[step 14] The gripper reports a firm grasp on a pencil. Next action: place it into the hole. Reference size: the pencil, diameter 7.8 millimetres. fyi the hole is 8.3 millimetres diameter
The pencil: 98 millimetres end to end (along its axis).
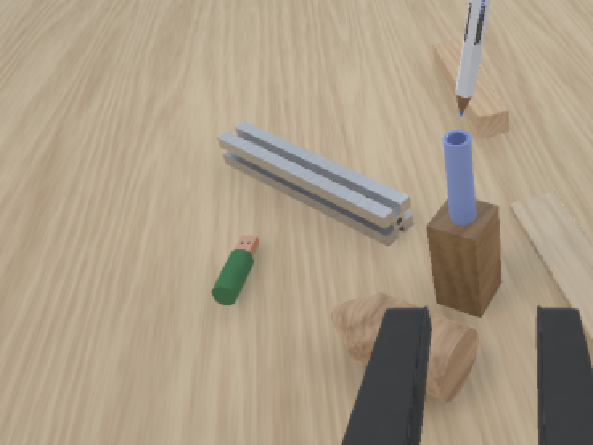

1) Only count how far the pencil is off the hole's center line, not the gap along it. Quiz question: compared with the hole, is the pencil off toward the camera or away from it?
Away from it
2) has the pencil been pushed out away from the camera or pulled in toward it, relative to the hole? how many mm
pushed out away from the camera, 2.2 mm
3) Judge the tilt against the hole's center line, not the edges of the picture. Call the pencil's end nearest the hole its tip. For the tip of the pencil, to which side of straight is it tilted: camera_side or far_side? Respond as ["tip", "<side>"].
["tip", "far_side"]
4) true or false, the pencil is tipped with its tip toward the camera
false
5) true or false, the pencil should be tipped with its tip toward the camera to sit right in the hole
true
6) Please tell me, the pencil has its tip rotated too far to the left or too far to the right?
Too far to the left.
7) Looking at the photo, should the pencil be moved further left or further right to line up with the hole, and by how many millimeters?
Further left, 2.2 mm
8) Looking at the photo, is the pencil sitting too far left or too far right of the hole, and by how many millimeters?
Too far right, 2.2 mm
